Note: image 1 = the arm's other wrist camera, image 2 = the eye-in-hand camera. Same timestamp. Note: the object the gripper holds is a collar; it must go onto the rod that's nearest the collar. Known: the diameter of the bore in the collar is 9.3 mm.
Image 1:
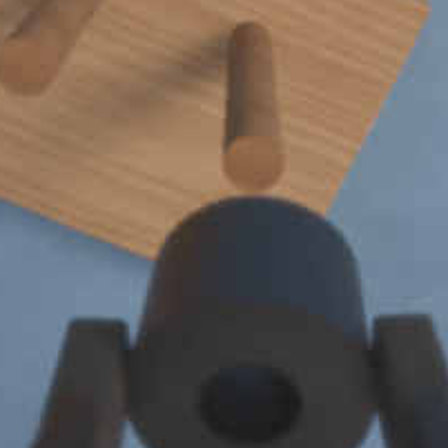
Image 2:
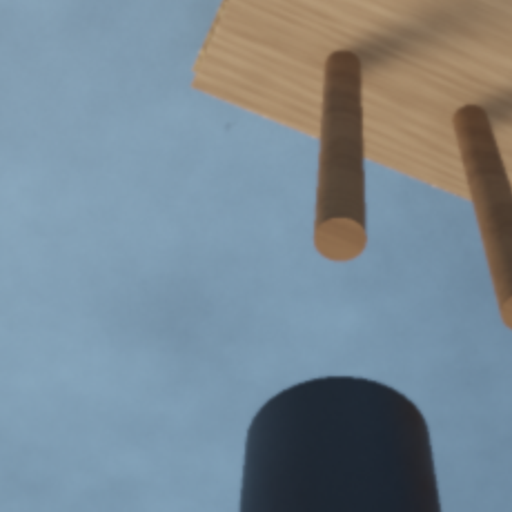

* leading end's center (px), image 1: (255, 286)
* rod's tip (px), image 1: (253, 164)
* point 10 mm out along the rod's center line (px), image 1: (254, 194)
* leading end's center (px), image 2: (337, 443)
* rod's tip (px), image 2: (340, 239)
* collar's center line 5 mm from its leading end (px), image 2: (339, 483)
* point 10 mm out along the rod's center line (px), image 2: (339, 284)
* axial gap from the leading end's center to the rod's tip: 35 mm
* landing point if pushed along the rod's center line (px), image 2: (340, 245)
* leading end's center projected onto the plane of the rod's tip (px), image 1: (252, 157)

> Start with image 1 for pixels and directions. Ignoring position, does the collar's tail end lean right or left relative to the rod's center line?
left

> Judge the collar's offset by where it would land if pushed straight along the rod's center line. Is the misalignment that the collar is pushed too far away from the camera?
No
